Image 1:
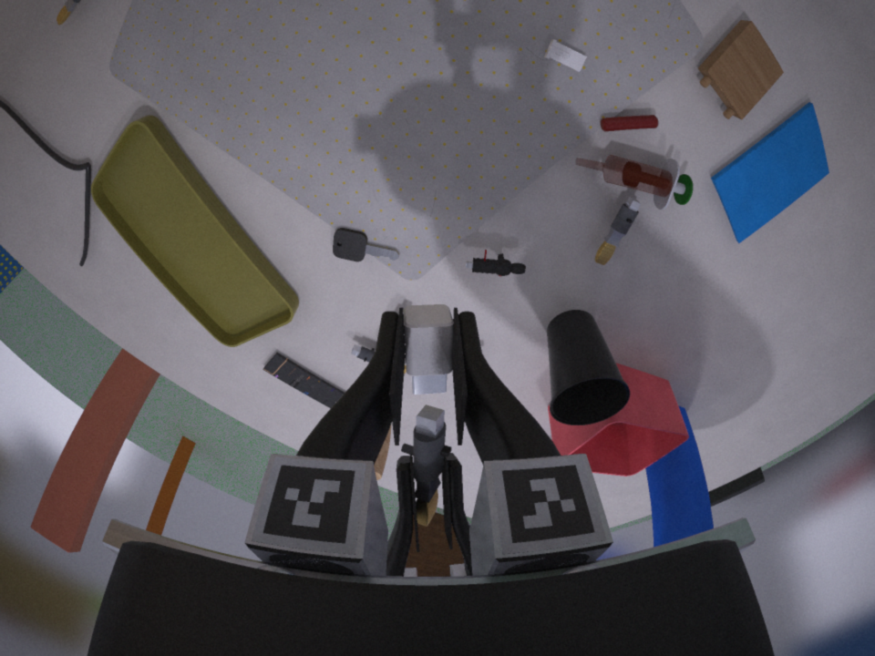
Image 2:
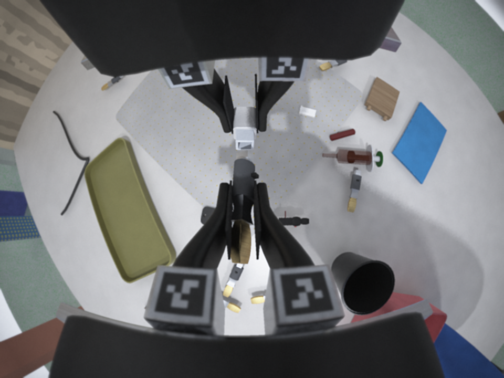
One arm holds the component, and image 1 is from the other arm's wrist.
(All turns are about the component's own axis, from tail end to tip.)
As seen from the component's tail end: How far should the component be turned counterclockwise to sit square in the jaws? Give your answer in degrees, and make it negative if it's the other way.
-29

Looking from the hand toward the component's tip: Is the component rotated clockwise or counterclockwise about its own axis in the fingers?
Counterclockwise

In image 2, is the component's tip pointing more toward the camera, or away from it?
Away

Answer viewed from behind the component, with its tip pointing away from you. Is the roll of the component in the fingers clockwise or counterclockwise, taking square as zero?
Counterclockwise

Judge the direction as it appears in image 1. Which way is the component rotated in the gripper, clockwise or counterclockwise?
Clockwise
